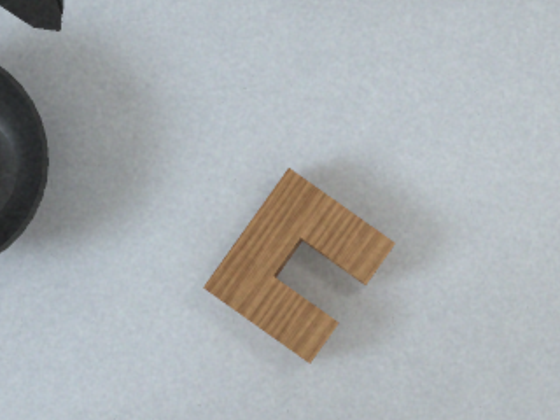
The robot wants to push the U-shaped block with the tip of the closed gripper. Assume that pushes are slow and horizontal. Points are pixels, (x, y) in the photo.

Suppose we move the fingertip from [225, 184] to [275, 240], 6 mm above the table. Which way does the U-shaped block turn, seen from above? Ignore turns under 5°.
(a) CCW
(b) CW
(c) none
c
